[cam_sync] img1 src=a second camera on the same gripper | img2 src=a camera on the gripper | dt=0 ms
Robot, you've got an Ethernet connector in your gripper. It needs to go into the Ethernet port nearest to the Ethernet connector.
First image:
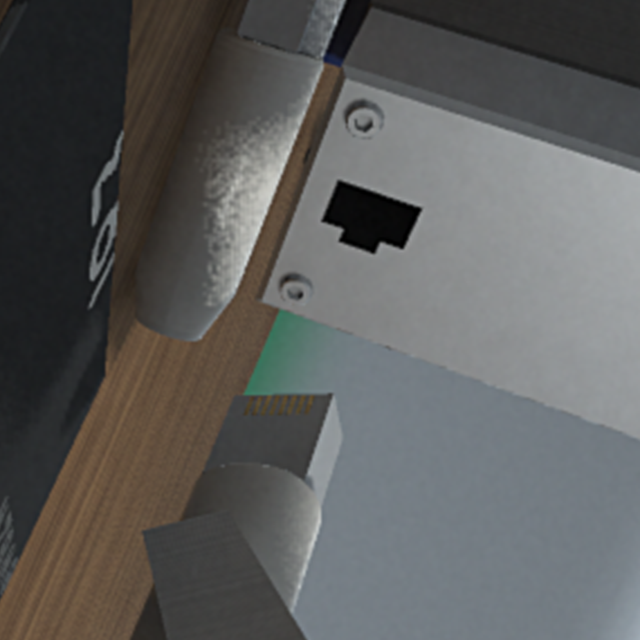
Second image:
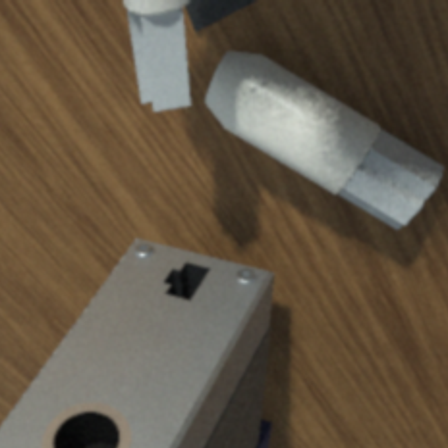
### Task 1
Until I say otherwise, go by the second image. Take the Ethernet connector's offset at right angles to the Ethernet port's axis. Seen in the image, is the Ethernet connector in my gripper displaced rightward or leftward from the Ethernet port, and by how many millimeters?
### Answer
Leftward, 0.8 mm
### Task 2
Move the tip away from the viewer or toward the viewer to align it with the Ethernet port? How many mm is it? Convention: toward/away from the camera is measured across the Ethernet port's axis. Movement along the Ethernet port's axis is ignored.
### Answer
Toward, 0.5 mm
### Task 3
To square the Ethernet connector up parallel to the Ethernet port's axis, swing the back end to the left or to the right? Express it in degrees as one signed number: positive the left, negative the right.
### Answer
-2
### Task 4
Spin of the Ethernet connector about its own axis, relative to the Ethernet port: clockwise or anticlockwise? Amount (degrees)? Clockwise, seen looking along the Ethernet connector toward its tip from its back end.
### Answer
Anticlockwise, 28°
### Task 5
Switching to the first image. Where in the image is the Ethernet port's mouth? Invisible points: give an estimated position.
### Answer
[370, 215]
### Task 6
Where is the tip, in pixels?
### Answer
[288, 415]
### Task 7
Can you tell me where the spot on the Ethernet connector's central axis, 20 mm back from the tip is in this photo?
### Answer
[245, 533]
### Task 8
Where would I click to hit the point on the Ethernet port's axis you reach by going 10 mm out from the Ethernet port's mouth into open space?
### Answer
[355, 251]
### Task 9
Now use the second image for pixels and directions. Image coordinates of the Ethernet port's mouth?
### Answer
[187, 281]
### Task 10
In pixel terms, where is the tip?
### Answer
[171, 91]
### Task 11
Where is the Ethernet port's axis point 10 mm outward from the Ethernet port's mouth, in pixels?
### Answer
[185, 249]
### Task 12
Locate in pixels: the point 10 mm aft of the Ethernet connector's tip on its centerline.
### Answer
[164, 30]
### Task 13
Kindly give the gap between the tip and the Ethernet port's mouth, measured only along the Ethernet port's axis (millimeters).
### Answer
45.4 mm
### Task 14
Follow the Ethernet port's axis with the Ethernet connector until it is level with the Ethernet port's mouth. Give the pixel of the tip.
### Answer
[184, 280]
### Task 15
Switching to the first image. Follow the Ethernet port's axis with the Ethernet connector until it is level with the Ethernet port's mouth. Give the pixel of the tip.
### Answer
[368, 220]
